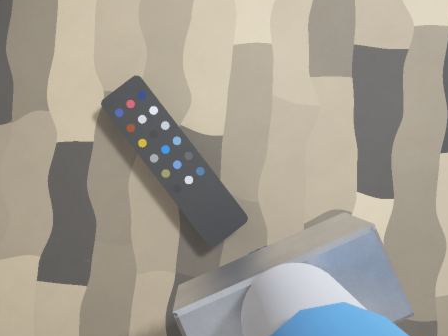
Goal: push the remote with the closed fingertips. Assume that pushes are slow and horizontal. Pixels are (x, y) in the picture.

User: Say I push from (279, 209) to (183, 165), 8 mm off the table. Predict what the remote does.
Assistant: It slides, and turns clockwise by about 15° (seen from above).
